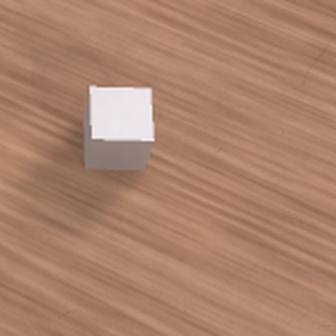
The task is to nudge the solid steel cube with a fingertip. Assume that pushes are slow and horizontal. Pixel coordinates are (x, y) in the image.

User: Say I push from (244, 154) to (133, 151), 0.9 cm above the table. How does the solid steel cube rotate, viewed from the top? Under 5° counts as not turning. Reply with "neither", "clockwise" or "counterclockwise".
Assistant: clockwise

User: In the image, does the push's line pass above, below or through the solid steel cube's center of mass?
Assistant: Below it
